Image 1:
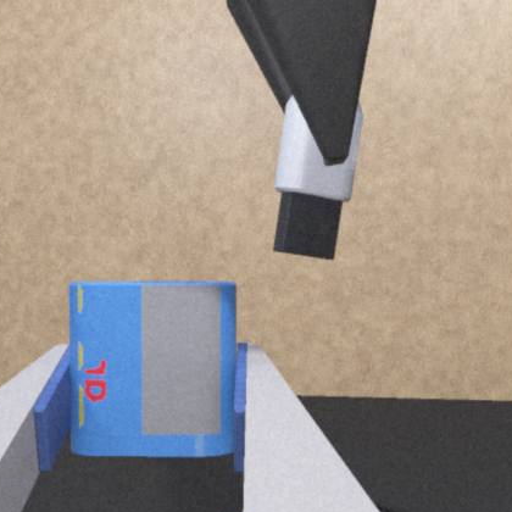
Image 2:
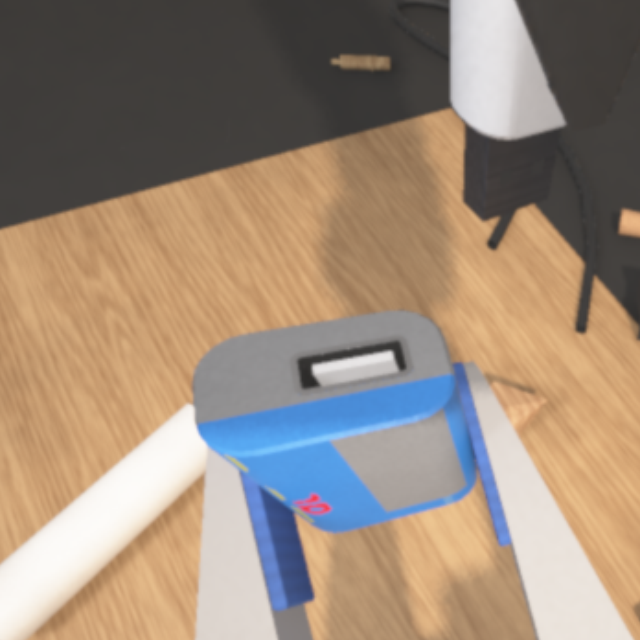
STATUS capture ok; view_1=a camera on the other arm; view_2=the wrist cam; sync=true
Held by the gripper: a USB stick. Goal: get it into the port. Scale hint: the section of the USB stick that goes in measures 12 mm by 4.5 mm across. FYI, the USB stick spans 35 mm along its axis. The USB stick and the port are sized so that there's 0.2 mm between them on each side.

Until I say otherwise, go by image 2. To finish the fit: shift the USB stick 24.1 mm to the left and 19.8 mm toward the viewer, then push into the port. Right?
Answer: Not yet. Tilt the USB stick's tail end 8.3 degrees to the left, pivoting on its leading end. Turn it 24.3 degrees clockwise, as seen from its tail end. Then make that move, and guide it straight in.

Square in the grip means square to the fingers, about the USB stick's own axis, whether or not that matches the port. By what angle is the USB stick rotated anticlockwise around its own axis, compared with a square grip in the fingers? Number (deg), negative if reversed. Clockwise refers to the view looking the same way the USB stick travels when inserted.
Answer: 24.3
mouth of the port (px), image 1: (171, 281)
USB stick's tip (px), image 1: (303, 255)
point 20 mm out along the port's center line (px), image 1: (171, 170)
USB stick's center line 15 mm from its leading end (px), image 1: (314, 181)
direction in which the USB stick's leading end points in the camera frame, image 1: [-0.14, 0.99, 0.05]
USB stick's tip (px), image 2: (506, 201)
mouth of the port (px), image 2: (352, 364)
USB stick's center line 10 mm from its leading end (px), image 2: (514, 127)
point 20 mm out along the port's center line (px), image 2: (278, 226)
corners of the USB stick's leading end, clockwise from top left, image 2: (461, 202), (528, 180), (548, 200), (482, 224)
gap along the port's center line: 4.9 mm
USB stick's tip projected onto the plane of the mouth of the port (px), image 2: (508, 230)
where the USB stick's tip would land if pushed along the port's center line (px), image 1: (303, 279)
